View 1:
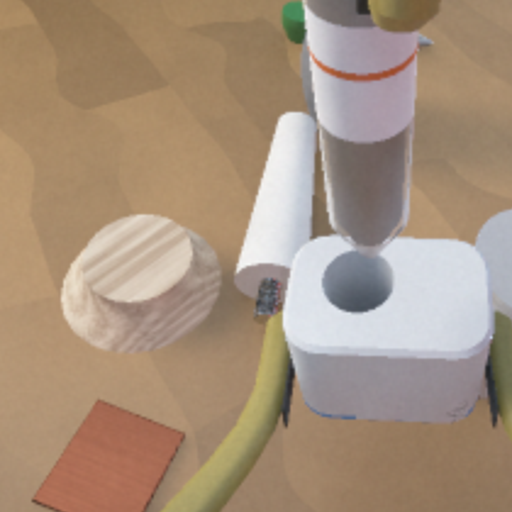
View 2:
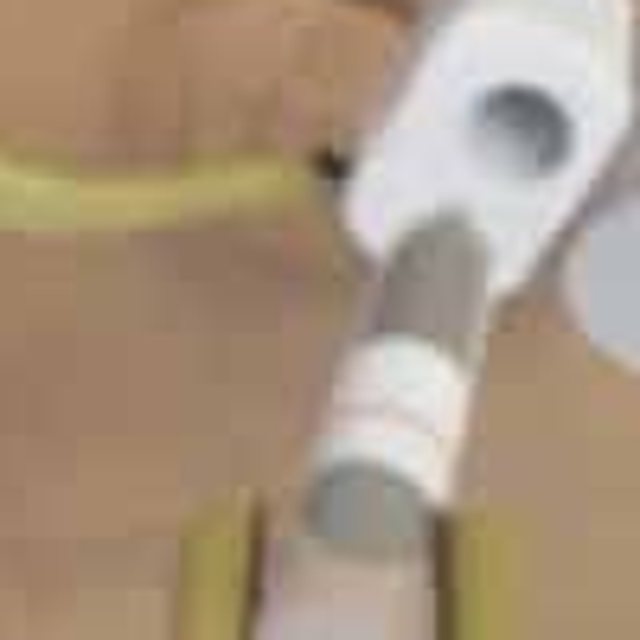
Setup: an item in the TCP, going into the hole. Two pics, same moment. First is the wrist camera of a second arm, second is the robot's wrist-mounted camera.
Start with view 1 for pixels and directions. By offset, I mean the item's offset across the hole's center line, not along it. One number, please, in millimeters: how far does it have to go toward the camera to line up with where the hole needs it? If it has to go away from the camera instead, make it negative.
-5.0 mm
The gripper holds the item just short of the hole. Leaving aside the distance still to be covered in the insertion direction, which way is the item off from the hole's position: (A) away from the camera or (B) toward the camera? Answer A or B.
B
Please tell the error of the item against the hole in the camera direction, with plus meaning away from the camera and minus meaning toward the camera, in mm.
-5.0 mm
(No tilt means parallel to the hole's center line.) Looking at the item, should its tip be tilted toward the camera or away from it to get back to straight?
toward
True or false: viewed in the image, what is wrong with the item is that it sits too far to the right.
True
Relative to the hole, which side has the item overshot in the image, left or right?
Right
